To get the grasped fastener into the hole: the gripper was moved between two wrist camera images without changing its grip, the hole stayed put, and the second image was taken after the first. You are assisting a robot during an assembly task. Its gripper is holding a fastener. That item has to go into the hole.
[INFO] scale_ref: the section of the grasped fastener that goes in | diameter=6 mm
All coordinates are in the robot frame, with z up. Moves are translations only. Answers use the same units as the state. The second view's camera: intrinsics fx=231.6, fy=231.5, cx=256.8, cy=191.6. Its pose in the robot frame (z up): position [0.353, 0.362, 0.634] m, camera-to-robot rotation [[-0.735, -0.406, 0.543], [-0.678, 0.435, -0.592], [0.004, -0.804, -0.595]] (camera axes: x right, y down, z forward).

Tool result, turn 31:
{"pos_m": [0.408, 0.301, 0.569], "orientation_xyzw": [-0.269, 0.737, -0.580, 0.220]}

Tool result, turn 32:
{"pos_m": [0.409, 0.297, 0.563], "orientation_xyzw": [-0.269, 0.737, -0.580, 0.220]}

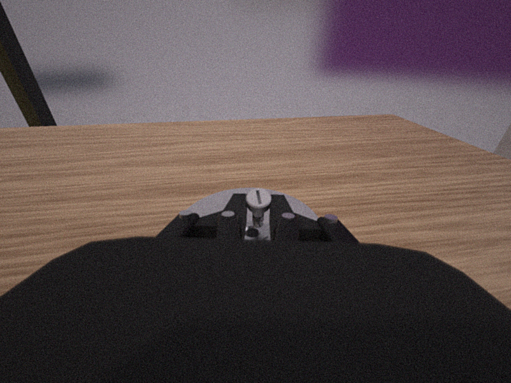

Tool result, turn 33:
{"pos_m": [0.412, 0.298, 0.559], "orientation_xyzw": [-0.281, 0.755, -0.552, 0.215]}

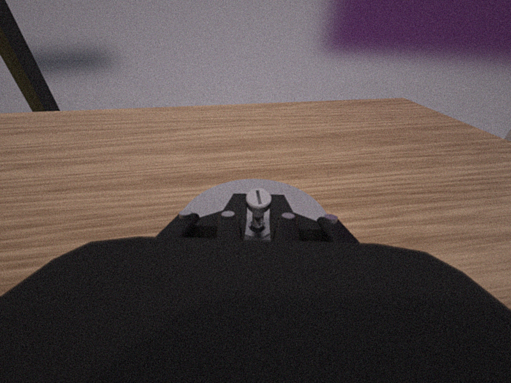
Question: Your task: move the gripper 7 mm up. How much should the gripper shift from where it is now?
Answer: [0.000, 0.000, 0.007]

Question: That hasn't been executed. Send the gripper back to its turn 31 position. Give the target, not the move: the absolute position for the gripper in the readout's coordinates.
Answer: [0.408, 0.301, 0.569]

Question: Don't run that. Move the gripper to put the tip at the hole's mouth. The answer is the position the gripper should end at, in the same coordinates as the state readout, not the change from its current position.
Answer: [0.411, 0.299, 0.558]
